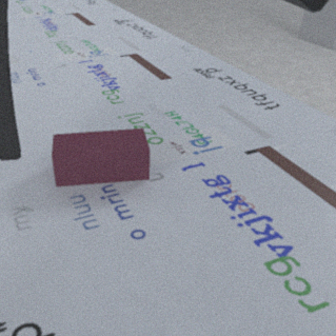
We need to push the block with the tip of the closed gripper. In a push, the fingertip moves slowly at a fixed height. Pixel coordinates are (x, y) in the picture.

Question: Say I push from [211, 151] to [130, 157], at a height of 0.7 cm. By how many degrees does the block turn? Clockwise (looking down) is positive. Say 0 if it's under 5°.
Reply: 0
